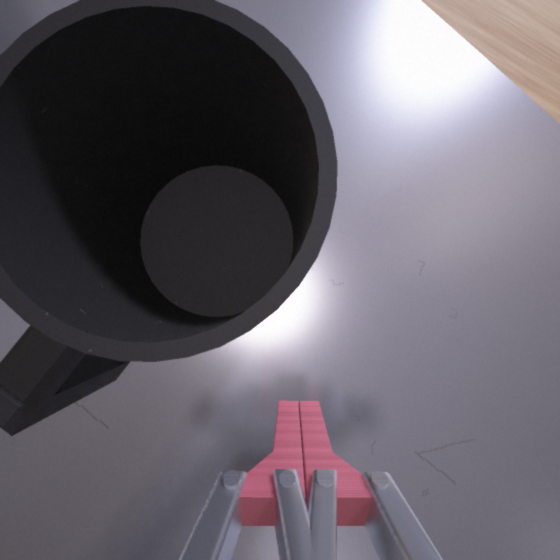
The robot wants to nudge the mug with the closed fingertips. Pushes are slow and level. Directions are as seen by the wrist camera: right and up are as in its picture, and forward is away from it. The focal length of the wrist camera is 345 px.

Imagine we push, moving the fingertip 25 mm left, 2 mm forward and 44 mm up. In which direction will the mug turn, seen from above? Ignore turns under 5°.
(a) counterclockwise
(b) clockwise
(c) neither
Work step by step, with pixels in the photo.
The push goes from (297, 414) to (230, 292).
In the photo, it goes mostly up.
The center of mass is at (189, 239). Projected to the push's height, it's at (200, 247).
The push's line passes through the center of mass.
Pushing up, through the center of mass, slides it with almost no turn.
Answer: c
